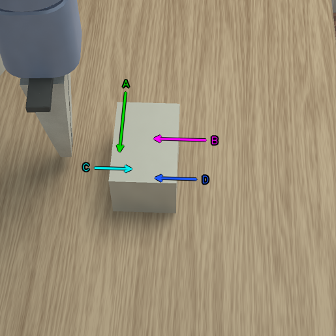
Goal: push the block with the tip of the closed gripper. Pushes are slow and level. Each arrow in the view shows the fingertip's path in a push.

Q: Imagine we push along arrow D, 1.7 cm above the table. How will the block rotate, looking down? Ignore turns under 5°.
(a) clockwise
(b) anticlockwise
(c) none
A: a
